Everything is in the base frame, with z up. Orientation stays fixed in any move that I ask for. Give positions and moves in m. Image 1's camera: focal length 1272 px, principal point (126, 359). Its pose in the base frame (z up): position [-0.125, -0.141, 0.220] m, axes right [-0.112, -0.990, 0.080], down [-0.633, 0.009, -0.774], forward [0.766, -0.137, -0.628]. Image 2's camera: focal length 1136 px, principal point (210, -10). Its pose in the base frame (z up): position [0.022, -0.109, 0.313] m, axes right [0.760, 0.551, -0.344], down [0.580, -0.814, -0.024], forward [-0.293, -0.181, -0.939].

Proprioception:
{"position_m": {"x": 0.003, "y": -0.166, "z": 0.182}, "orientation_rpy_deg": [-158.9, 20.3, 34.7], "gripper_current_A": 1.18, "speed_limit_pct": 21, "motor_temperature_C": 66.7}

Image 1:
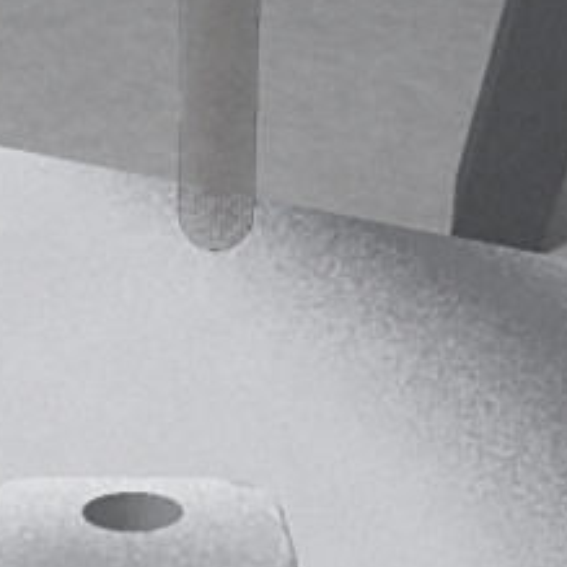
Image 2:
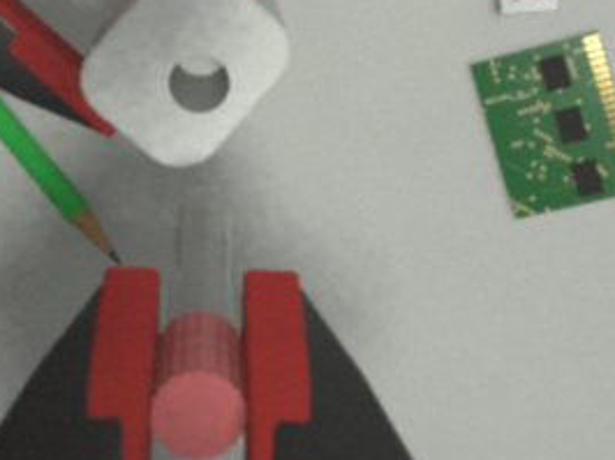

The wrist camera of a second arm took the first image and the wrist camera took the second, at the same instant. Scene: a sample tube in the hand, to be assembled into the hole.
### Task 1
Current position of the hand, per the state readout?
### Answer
{"x": 0.003, "y": -0.166, "z": 0.182}

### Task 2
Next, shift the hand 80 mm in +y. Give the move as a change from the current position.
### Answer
{"x": 0.000, "y": 0.080, "z": 0.000}
